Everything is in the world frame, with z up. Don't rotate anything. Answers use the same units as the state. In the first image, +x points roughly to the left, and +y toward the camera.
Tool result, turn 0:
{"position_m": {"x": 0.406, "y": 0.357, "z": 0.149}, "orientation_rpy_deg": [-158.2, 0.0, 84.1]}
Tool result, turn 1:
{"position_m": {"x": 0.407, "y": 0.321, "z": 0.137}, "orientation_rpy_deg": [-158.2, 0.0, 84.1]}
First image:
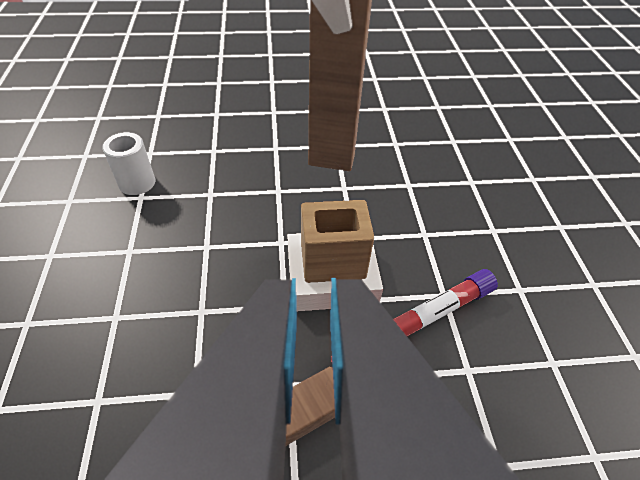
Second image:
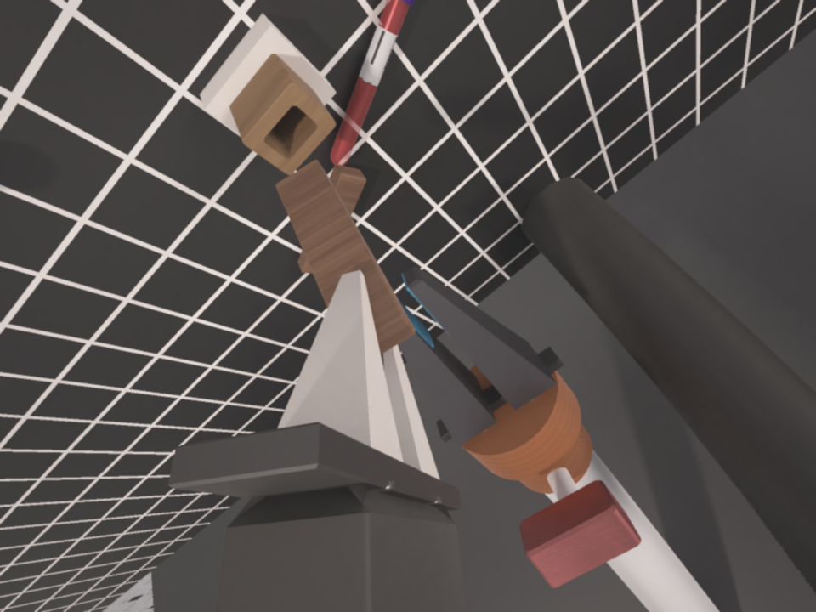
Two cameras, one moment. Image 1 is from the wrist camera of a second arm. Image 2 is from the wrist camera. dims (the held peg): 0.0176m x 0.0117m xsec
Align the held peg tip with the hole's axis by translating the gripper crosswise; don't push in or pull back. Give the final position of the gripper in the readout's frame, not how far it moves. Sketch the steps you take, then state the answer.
Now at {"x": 0.407, "y": 0.321, "z": 0.137}
Move by {"x": -0.004, "y": 0.002, "z": 0.000}
x: 0.407 - 0.004 = 0.403
y: 0.321 + 0.002 = 0.323
z: 0.137 + 0.000 = 0.137
Answer: {"x": 0.403, "y": 0.323, "z": 0.137}
